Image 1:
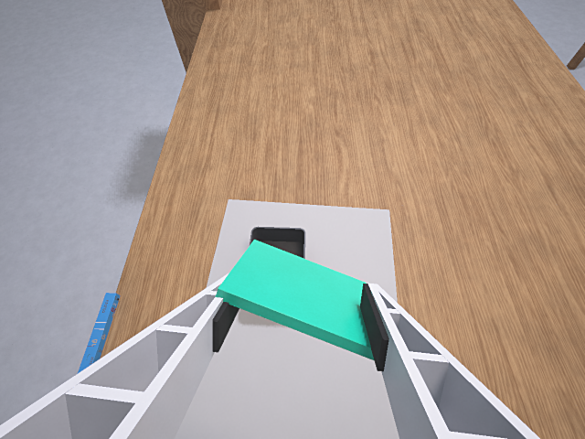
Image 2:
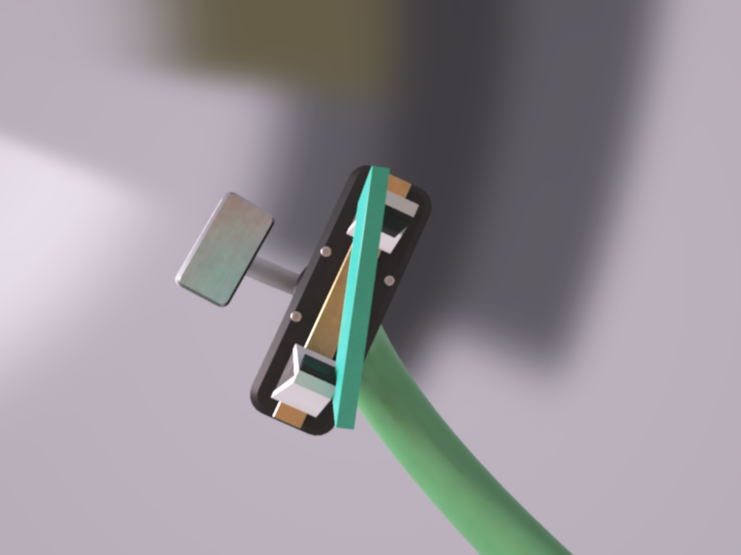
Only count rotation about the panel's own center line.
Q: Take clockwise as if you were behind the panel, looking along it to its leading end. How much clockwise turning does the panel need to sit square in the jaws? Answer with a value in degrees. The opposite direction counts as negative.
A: -17
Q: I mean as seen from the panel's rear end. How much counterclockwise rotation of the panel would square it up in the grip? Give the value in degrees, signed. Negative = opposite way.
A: 17
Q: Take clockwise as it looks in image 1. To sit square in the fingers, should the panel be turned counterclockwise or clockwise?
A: counterclockwise
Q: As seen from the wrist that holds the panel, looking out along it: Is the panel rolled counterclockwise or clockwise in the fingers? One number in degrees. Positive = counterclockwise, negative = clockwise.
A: -17
